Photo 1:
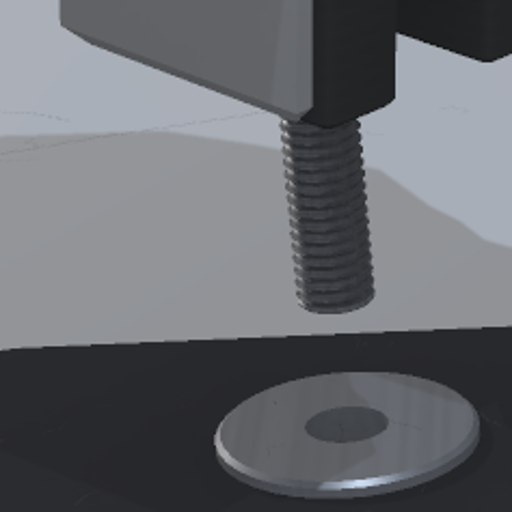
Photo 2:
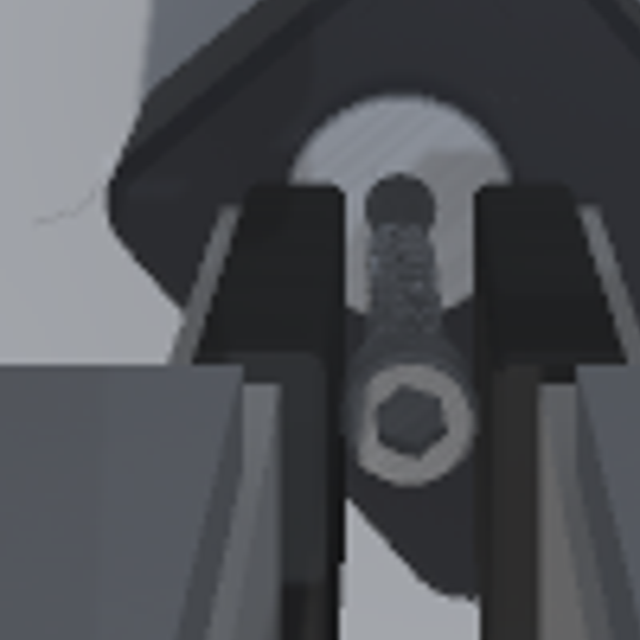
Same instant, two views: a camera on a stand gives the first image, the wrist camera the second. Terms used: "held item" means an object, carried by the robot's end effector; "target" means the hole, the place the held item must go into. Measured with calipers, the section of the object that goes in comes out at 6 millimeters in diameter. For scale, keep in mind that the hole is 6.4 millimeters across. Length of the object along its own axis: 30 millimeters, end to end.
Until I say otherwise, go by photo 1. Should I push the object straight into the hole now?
Yes. It's lined up and straight, so guide it straight in.
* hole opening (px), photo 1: (346, 424)
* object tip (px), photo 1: (336, 299)
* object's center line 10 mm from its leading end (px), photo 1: (324, 175)
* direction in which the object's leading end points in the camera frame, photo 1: [0.07, 0.94, 0.33]
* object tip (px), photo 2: (399, 255)
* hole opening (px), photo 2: (400, 209)
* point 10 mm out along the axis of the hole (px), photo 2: (399, 252)
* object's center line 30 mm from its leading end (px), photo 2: (410, 418)
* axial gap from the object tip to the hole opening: 10.2 mm
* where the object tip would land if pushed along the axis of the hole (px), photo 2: (400, 211)
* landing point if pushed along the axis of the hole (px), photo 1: (345, 423)
